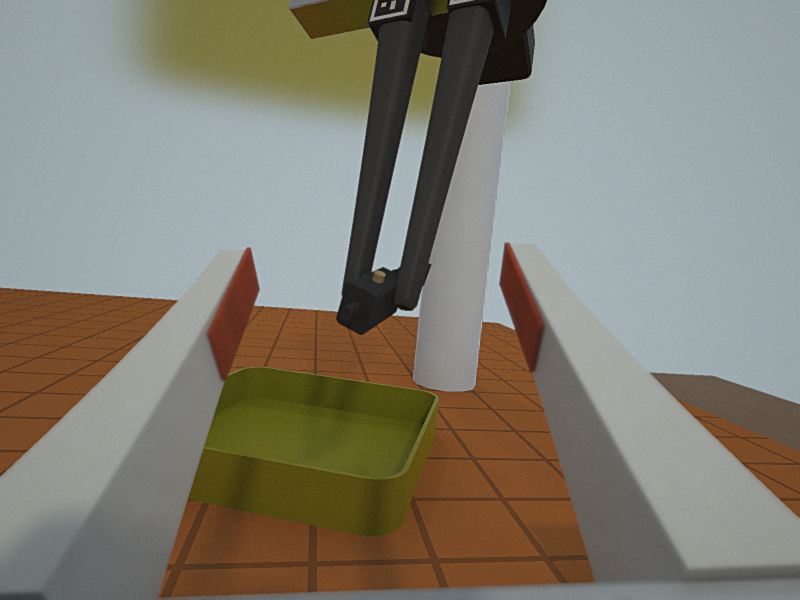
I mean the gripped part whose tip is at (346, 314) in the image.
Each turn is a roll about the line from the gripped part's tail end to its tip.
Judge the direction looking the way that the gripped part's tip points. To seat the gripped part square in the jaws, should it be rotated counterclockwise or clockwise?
Clockwise
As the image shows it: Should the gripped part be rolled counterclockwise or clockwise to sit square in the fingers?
Counterclockwise
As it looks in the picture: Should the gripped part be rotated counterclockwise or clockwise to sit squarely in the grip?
Counterclockwise
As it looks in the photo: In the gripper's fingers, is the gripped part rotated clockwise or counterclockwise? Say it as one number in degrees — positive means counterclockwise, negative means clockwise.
-23
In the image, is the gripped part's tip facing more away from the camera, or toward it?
Toward
